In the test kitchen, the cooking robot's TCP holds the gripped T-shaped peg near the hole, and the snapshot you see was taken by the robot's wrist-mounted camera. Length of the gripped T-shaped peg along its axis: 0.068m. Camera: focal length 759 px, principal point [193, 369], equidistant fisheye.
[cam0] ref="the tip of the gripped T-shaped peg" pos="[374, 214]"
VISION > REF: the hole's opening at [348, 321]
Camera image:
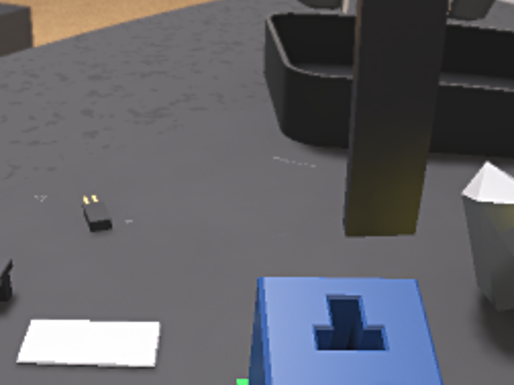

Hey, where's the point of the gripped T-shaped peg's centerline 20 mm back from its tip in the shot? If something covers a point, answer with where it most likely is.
[385, 117]

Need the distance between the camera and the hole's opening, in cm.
15.2 cm

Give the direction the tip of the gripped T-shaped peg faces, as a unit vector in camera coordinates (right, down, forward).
[0.08, 0.60, 0.80]

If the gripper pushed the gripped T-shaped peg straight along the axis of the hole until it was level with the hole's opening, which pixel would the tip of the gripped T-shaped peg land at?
[349, 325]

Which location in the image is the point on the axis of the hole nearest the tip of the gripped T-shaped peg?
[373, 210]

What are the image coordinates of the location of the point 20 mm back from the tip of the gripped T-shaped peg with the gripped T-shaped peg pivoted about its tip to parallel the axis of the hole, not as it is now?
[395, 117]

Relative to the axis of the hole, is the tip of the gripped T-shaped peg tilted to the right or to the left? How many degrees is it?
4.3 degrees right

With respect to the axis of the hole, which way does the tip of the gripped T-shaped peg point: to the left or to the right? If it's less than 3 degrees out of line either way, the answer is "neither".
Right

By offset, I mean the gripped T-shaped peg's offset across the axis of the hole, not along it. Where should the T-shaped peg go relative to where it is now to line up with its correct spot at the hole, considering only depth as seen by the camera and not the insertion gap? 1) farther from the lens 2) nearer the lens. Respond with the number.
1

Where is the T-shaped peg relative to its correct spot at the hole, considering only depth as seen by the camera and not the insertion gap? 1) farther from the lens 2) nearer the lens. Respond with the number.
2

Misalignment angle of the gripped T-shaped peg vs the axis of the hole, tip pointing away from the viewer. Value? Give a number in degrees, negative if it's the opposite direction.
+1.9

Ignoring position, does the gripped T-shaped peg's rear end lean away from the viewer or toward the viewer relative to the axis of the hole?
Toward
